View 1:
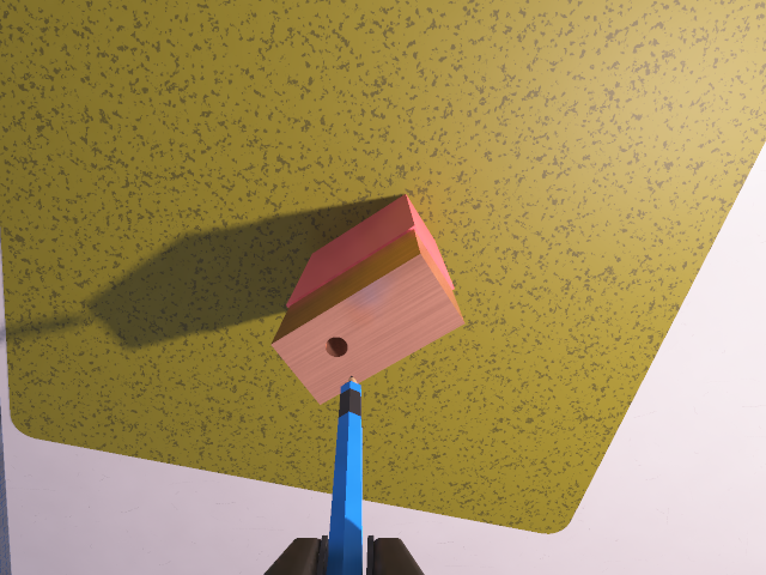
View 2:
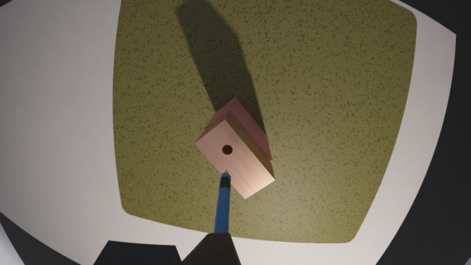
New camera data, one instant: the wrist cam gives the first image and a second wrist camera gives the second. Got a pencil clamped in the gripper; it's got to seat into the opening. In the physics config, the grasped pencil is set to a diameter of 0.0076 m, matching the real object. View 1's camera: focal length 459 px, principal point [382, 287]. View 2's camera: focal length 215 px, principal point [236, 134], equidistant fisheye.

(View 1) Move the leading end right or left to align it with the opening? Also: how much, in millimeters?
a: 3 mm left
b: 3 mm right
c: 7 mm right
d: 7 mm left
d
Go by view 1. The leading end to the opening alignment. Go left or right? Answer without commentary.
left
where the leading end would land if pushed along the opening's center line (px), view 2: [229, 157]
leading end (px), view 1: [351, 376]
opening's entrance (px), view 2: [227, 149]
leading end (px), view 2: [226, 170]
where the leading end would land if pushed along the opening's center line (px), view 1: [355, 345]
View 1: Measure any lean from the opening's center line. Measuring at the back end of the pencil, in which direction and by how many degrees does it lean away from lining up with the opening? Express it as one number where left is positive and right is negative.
-2.2°
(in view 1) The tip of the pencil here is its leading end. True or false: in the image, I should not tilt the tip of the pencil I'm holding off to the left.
True
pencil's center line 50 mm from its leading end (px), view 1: [348, 475]
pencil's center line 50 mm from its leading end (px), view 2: [222, 214]
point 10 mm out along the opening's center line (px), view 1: [334, 359]
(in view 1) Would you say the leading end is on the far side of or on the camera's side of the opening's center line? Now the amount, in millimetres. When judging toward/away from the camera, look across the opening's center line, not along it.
camera's side, 2 mm
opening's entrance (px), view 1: [336, 347]
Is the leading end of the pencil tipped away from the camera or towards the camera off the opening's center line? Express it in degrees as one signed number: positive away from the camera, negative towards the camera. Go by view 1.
3.5
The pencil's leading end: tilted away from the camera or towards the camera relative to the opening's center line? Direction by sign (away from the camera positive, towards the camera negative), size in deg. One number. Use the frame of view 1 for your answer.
3.5
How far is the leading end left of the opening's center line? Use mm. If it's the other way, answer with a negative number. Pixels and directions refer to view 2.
-3
